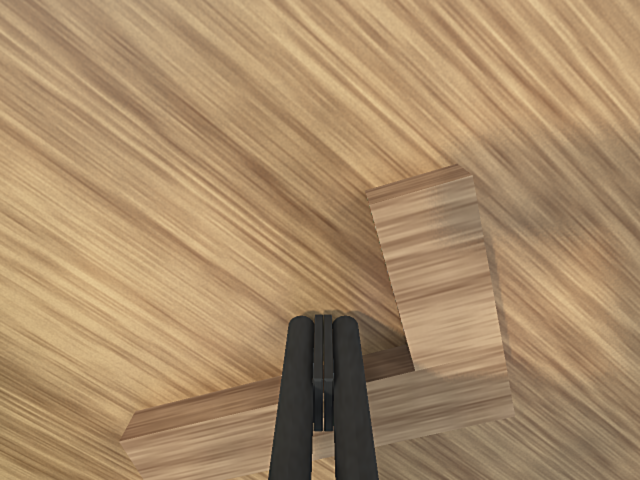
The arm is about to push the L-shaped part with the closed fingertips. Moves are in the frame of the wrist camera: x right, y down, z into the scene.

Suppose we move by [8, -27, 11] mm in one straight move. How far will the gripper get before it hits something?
About 9 mm

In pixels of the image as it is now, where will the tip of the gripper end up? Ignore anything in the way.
[346, 250]

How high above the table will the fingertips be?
-15 mm

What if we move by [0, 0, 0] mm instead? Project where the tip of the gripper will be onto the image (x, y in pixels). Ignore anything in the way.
[323, 337]

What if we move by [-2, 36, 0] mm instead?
[318, 451]

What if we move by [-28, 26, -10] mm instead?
[226, 433]

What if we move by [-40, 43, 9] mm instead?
[202, 459]
